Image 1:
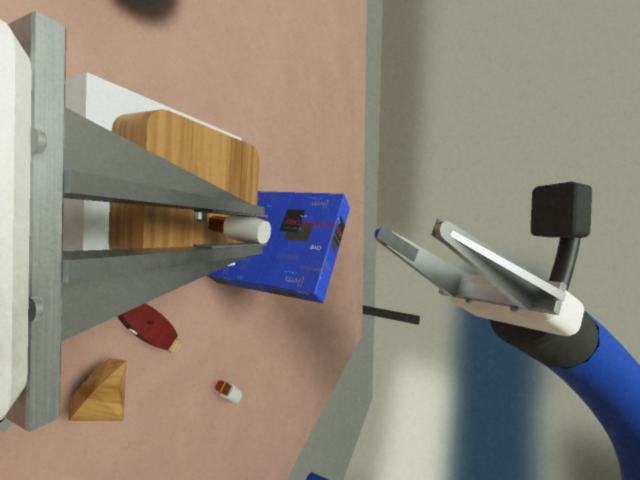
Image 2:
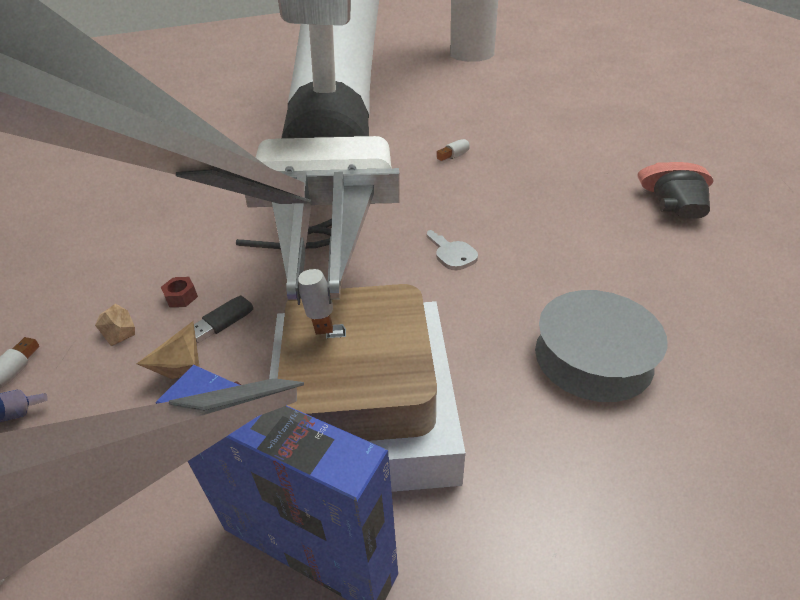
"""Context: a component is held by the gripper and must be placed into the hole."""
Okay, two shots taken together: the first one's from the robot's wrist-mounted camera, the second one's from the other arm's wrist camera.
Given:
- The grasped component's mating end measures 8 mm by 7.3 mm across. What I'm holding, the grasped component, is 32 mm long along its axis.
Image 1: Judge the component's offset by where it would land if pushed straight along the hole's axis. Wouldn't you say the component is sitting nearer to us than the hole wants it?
No
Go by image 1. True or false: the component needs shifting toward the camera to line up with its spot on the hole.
True
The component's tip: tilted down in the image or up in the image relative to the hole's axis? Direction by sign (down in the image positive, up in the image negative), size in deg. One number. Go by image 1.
-4
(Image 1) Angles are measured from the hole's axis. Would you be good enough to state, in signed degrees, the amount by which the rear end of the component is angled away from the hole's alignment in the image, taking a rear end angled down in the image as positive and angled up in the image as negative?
+4°
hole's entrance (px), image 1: (201, 213)
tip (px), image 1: (213, 223)
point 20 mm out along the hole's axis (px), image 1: (231, 215)
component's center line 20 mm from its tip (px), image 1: (244, 228)
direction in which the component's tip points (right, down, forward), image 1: [-0.89, -0.16, 0.42]
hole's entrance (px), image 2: (336, 331)
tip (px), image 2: (324, 328)
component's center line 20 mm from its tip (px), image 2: (316, 297)
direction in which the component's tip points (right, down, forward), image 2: [0.11, 0.73, 0.67]
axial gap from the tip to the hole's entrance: 5 mm
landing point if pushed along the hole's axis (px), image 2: (326, 336)
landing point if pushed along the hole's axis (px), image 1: (205, 222)
